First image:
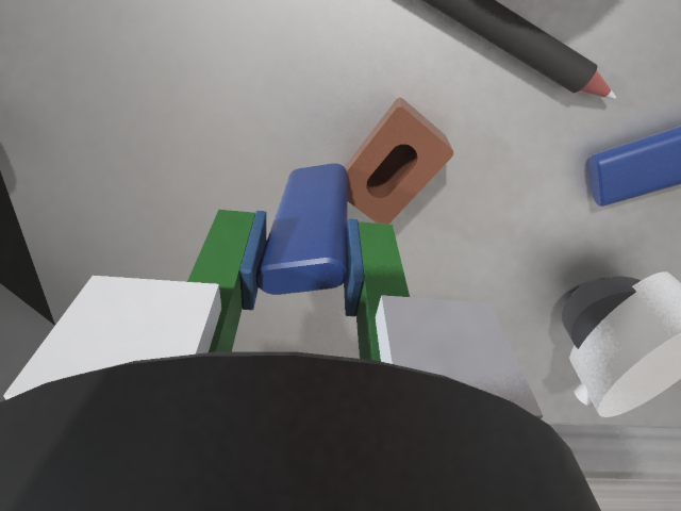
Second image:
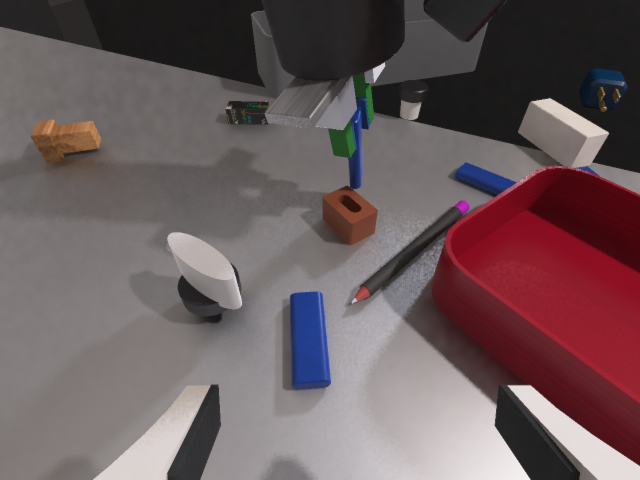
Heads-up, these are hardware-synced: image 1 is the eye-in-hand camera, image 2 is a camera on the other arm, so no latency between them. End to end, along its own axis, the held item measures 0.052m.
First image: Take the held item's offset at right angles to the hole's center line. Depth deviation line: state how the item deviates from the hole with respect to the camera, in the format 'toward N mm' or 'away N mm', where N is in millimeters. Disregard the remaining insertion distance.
away 8.1 mm
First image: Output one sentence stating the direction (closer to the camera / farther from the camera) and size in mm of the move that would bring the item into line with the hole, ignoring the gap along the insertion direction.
Move it 8.1 mm closer to the camera.
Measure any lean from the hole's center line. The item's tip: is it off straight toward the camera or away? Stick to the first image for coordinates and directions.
Toward, by 2°.
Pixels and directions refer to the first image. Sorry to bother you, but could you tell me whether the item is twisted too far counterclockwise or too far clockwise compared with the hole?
Clockwise
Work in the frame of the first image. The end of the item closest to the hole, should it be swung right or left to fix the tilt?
It should be swung right.
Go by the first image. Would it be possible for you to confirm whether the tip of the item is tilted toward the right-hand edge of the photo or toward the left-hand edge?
It is tilted toward the left-hand edge.
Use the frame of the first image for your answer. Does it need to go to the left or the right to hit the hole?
right
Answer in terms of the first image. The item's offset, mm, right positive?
-21.1 mm
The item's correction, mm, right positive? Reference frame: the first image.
21.1 mm
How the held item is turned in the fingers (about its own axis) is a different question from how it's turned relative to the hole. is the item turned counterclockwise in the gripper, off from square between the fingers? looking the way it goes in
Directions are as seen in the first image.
yes
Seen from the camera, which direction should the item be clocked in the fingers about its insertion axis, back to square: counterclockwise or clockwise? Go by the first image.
clockwise
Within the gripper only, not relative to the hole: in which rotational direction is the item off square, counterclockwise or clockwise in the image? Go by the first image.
Counterclockwise
